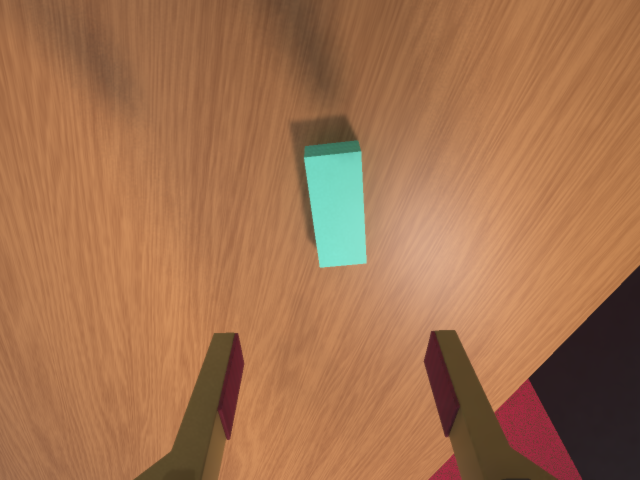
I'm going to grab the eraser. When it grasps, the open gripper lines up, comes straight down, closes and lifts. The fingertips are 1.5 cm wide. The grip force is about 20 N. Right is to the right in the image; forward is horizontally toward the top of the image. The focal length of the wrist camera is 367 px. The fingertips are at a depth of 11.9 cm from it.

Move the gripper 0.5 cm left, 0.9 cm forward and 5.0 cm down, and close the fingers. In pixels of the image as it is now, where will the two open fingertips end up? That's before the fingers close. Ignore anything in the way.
[246, 236] and [389, 234]

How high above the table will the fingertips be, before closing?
2.2 cm

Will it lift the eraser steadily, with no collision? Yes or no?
No

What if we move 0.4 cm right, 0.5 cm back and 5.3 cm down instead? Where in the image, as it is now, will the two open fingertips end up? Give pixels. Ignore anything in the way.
[272, 260] and [405, 258]

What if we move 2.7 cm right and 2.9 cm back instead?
[325, 399] and [487, 397]

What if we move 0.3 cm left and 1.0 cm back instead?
[237, 368] and [413, 366]
